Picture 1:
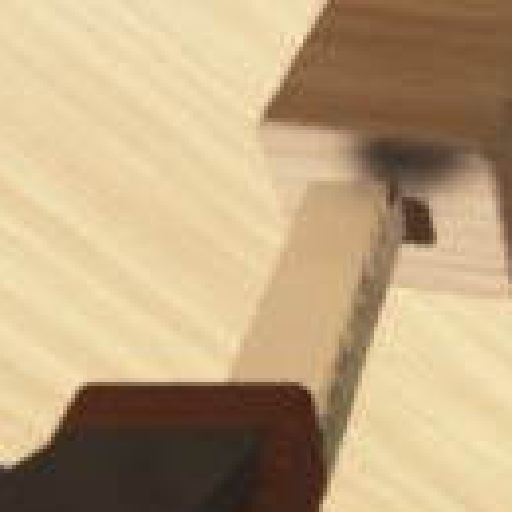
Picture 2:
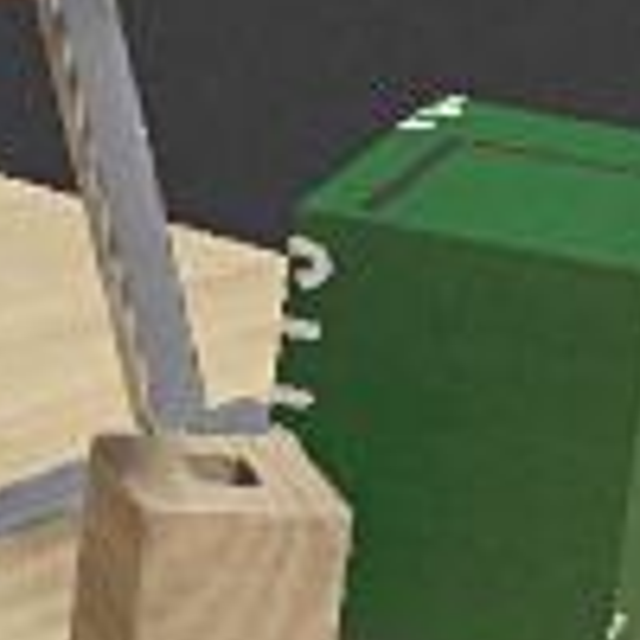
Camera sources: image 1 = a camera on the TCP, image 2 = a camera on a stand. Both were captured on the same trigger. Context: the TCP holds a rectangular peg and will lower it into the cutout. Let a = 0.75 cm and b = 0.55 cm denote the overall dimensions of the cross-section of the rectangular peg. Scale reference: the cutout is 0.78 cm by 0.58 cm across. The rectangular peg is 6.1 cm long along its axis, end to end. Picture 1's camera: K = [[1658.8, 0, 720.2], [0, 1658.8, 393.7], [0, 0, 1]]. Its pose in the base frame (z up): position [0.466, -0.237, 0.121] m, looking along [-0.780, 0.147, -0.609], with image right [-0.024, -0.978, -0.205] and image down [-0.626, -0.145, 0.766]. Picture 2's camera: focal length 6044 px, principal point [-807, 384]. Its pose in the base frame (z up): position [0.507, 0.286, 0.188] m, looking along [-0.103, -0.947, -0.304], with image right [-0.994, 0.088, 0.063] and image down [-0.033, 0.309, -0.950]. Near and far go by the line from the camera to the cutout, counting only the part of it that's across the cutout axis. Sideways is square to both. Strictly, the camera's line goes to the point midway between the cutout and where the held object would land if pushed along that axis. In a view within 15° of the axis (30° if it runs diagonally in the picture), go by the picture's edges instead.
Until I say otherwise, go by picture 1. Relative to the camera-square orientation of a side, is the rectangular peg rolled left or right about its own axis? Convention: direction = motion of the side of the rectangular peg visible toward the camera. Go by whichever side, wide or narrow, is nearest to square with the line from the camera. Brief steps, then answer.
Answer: Across its leading end, its midline runs from [309, 210] to [403, 210]
Square to the camera, that would run from [310, 193] to [401, 226]
So it's rolled about 23° left
Answer: Left
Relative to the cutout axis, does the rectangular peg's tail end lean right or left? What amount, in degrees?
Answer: 3 deg right
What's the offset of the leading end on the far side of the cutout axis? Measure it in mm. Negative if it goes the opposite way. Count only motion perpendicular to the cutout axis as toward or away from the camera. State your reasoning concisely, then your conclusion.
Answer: Picture 1: leading end at [356, 210], cutout at [389, 218]
Picture 2: leading end at [173, 427], cutout at [220, 469]
Let g be the gap along the axis, d the offset away from picture 1's camera, and s the offset to the right in picture 1
s ≈ -2.6 mm
In picture 1 it looks 0.5 mm out along the axis: 0.77 g + 0.63 d + 0.01 s = 0.5
In picture 2 it looks -4.3 mm across the axis (right is positive): 0.98 d + 0.19 s = -4.3
Solving: g = 3.9 mm, d = -3.9 mm
Answer: -3.9
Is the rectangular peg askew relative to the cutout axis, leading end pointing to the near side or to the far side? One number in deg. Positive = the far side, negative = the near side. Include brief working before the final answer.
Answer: If it were straight, the rectangular peg would be seen about 51° from end-on
It's seen about 31° from end-on
Its tail end leans 51 - 31 = 20° to the near side, so its leading end points to the far side
Answer: 20
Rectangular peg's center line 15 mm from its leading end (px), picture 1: [320, 309]
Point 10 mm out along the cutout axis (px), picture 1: [348, 306]
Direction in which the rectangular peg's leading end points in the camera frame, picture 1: [-0.01, -0.57, 0.82]
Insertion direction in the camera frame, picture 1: [0.21, -0.77, 0.61]
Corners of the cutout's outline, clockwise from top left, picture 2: [176, 454], [242, 456], [265, 486], [198, 483]
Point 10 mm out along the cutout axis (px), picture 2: [234, 357]
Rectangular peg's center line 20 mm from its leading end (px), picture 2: [120, 197]
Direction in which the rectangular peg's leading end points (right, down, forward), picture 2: [0.24, 0.96, 0.11]
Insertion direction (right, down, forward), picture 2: [-0.06, 0.95, 0.30]
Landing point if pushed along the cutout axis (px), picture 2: [168, 470]
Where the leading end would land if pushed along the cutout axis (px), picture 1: [372, 176]
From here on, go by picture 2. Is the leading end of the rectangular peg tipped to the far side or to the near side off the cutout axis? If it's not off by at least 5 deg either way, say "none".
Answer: Near side
